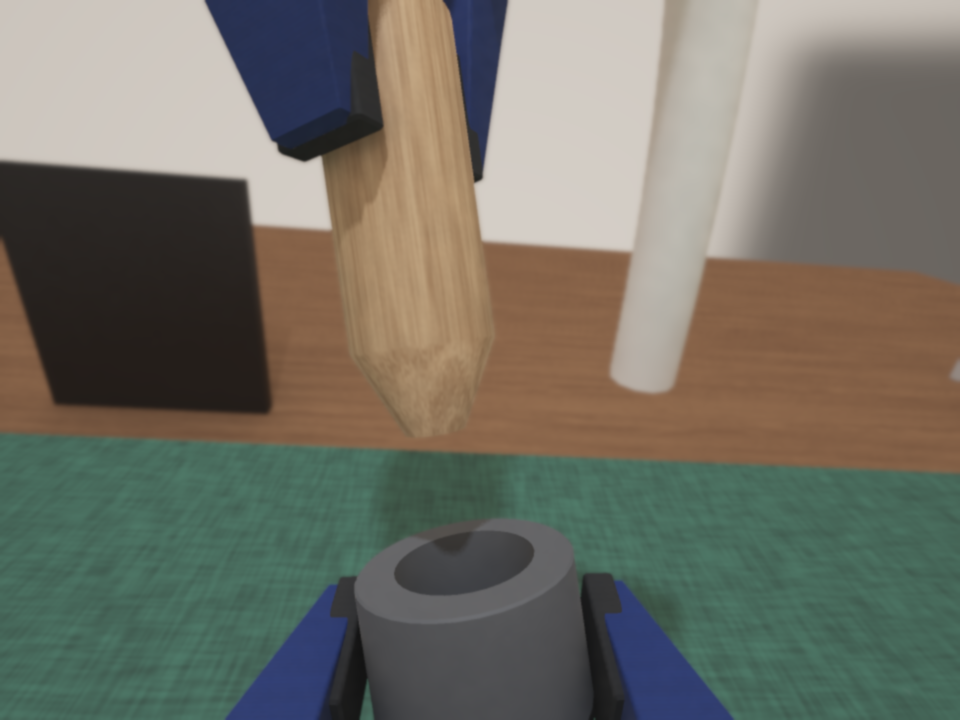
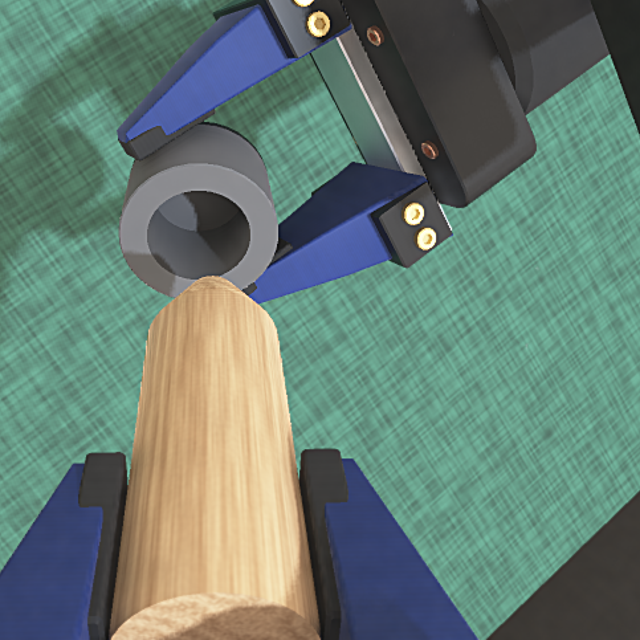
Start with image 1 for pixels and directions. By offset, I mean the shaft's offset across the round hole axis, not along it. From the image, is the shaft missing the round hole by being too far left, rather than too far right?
Yes
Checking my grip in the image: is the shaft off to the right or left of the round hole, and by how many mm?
Left, 2 mm
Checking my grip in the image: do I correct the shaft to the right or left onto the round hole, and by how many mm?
Right, 2 mm
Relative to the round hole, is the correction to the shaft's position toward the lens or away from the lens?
Away from the lens
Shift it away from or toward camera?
Away
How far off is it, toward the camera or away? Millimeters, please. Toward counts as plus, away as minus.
+2 mm
